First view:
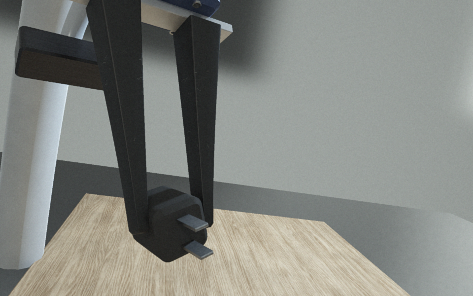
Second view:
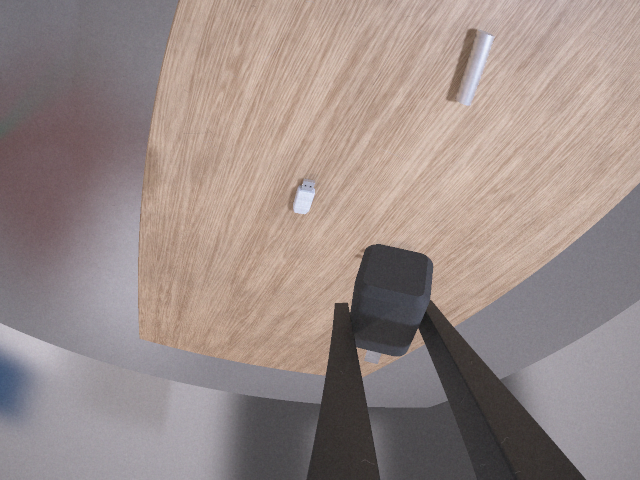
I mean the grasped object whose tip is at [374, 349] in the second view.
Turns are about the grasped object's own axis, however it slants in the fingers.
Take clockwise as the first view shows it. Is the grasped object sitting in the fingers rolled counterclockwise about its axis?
Yes
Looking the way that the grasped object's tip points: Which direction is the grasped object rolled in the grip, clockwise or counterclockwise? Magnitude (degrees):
Clockwise, 19°
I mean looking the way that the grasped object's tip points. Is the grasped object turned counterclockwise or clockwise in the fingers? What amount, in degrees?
Clockwise, 19°
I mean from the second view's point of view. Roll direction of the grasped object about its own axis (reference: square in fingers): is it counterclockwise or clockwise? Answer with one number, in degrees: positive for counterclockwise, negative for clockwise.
-19
